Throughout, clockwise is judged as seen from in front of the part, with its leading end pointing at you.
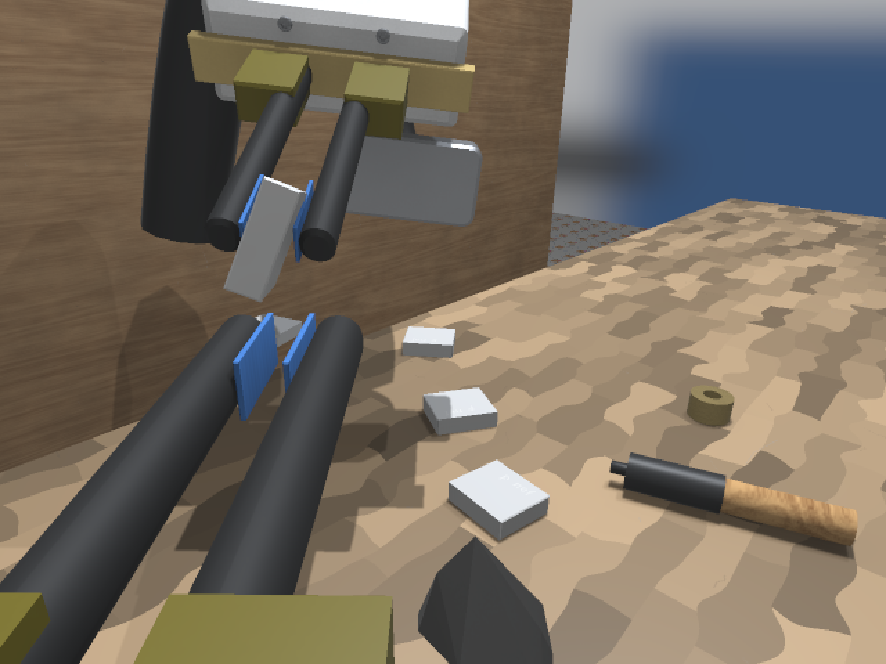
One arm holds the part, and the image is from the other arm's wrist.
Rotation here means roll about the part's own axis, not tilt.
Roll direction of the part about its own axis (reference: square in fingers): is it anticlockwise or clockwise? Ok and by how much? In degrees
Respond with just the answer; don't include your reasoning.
clockwise, 16 deg
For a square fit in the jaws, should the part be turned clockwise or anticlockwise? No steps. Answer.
anticlockwise
